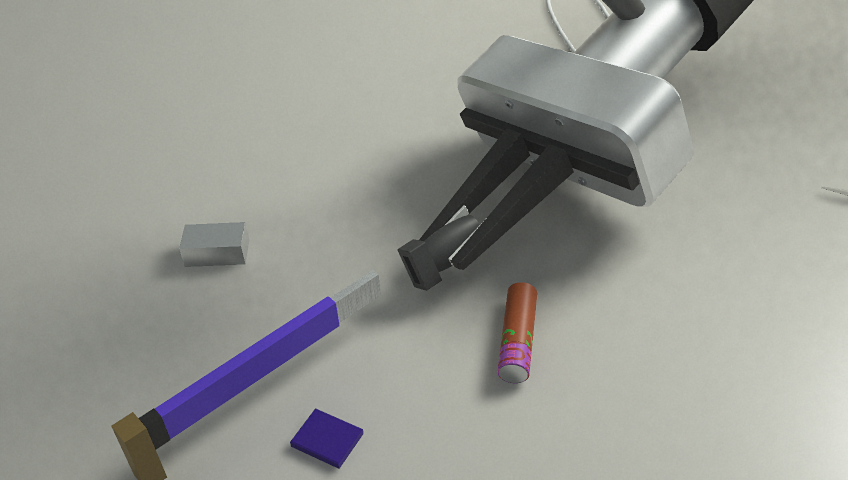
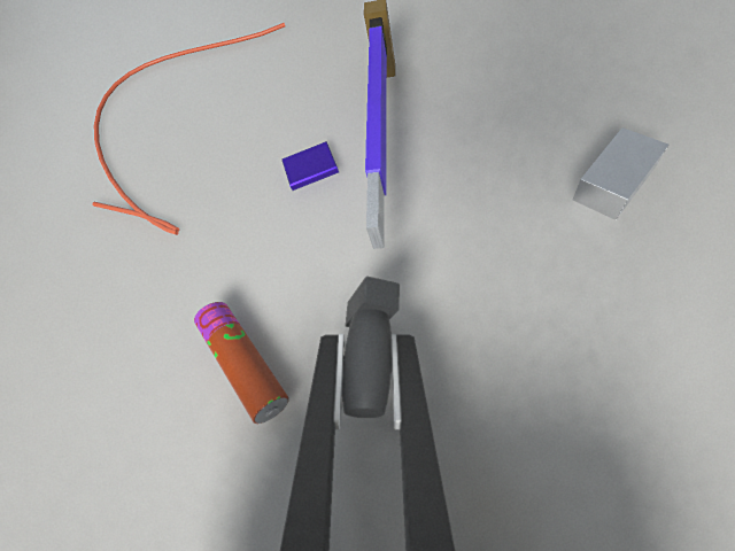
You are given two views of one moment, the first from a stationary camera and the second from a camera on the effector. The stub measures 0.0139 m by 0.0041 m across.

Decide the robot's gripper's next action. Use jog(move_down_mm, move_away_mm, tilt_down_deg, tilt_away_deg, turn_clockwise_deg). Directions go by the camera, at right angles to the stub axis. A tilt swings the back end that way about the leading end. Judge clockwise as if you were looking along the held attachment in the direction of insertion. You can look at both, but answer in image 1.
jog(-4.1, -2.5, 0, 3, -30)
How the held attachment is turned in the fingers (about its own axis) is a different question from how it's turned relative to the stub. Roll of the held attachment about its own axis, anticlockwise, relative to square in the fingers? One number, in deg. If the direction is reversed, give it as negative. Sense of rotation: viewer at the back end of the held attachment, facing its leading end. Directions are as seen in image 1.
-19
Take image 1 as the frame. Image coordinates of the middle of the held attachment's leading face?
(411, 270)
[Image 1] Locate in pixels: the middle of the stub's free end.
(376, 282)
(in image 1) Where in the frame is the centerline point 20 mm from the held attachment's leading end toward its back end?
(443, 249)
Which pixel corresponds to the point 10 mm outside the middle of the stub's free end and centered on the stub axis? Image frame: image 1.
(393, 271)
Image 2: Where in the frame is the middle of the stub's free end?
(375, 238)
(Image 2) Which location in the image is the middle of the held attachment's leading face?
(372, 293)
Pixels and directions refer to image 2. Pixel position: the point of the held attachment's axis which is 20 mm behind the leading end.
(368, 347)
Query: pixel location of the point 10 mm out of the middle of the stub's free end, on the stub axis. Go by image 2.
(375, 262)
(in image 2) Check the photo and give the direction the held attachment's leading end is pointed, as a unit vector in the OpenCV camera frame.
[0.07, -0.87, 0.50]
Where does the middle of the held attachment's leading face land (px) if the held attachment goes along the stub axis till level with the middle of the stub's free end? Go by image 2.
(373, 245)
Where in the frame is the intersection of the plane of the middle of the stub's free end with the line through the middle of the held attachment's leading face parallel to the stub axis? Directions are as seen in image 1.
(380, 291)
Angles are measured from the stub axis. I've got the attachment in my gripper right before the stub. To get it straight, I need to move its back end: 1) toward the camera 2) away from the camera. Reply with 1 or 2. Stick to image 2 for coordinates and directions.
2
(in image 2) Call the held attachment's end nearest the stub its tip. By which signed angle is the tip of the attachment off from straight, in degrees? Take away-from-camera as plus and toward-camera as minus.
+2°
